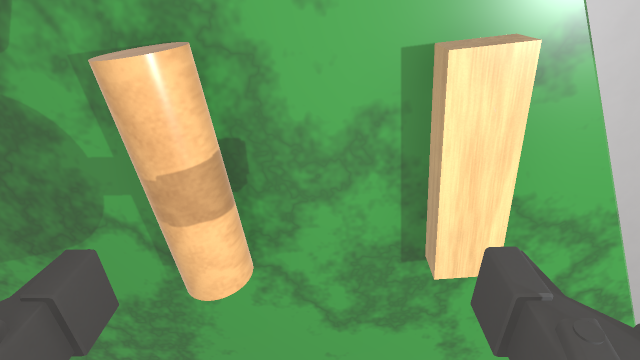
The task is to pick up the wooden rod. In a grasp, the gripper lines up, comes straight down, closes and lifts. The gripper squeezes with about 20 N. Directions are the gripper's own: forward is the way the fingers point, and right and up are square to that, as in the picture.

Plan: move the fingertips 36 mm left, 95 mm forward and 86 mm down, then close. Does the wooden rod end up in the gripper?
Yes.

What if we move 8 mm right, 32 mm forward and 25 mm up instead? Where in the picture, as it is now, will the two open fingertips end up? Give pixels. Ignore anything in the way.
[167, 140] and [481, 135]

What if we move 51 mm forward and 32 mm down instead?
[198, 246] and [416, 244]

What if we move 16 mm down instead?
[127, 319] and [465, 319]

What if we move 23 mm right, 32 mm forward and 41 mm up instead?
[204, 85] and [545, 78]

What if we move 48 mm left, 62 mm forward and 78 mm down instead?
[131, 301] and [308, 300]

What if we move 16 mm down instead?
[128, 321] and [464, 321]

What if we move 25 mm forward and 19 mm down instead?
[166, 265] and [437, 264]
